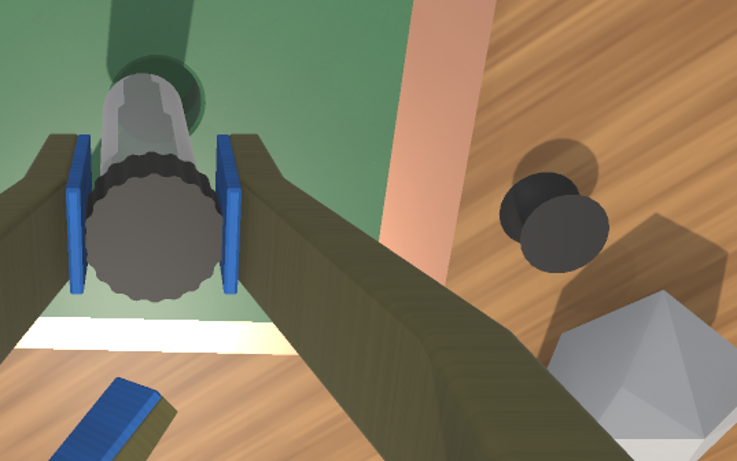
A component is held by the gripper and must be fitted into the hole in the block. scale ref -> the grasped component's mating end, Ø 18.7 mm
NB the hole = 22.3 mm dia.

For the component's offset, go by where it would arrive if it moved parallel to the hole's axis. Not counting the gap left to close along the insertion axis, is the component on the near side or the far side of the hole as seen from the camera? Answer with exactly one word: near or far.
near
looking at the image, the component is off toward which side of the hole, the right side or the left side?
the left side
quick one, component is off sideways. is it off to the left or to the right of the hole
to the left
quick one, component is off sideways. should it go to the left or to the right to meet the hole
to the right
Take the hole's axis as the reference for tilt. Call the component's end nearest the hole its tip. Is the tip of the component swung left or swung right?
It's swung left.
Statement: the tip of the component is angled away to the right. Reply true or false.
false
